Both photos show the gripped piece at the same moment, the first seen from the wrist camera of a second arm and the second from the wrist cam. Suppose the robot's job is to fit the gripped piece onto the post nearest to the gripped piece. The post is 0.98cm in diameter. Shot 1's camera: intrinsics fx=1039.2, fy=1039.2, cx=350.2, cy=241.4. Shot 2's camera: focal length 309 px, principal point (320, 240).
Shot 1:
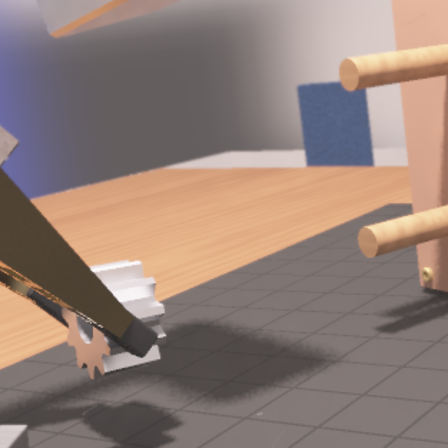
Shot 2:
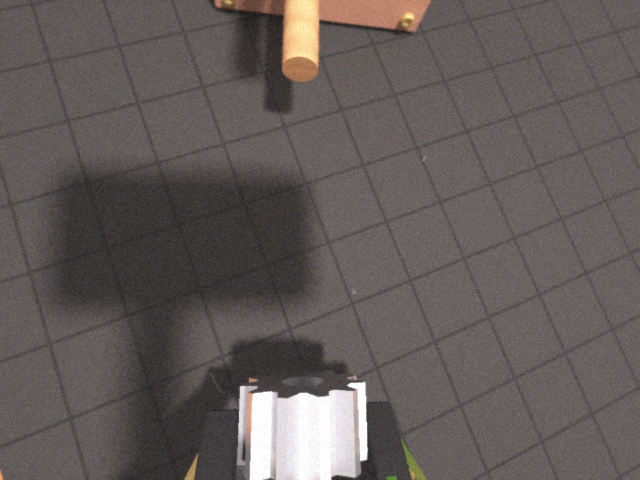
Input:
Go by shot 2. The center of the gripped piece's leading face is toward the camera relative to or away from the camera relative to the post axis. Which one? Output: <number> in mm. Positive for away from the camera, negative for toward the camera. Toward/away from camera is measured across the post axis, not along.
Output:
+1.4
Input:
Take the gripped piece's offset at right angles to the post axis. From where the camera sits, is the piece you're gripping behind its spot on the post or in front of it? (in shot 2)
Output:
Behind
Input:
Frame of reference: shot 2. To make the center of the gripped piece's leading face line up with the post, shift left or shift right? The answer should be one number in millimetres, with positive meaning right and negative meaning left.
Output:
-2.7
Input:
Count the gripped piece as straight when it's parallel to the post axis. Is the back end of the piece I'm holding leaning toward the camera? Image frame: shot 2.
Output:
Yes.
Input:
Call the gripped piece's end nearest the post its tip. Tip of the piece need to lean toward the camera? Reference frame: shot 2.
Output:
Yes
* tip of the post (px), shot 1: (367, 242)
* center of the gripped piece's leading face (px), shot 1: (139, 312)
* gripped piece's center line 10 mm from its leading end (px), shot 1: (105, 320)
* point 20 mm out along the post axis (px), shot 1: (316, 256)
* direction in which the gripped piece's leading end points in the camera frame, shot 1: [0.78, -0.15, 0.60]
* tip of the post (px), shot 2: (300, 69)
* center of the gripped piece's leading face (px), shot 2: (303, 381)
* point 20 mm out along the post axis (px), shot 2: (298, 138)
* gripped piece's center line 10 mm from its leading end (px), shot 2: (303, 427)
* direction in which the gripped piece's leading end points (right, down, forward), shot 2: [-0.01, -0.98, 0.21]
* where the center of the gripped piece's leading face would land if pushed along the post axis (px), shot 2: (309, 73)
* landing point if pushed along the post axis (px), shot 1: (373, 247)
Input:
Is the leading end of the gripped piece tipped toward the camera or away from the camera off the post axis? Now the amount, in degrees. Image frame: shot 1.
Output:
2° away
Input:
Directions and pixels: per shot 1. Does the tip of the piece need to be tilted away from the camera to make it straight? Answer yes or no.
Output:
no
